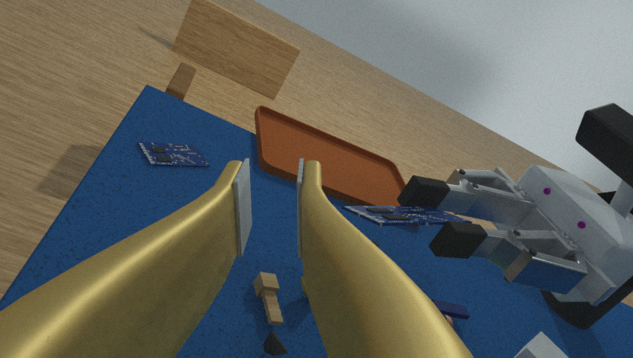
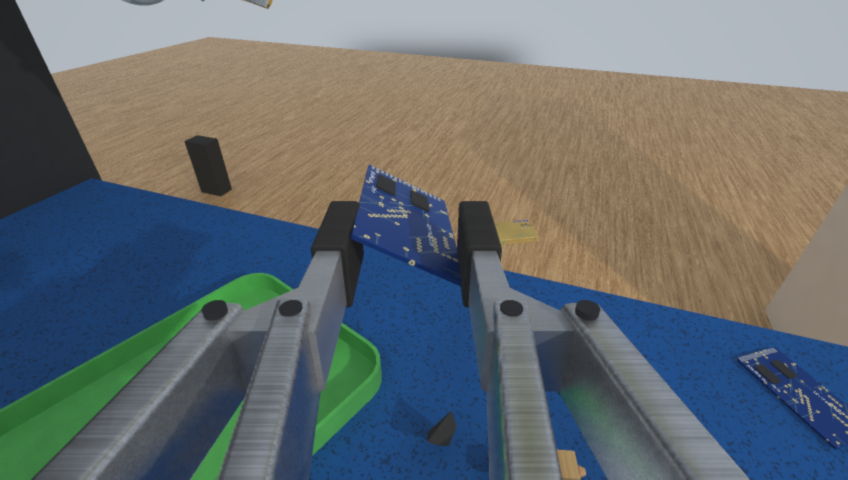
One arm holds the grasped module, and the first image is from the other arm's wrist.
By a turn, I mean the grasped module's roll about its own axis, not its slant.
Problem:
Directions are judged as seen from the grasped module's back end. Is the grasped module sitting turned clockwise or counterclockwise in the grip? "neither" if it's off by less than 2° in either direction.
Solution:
Clockwise

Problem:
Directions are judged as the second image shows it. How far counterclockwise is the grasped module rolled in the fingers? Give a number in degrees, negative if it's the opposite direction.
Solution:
-28
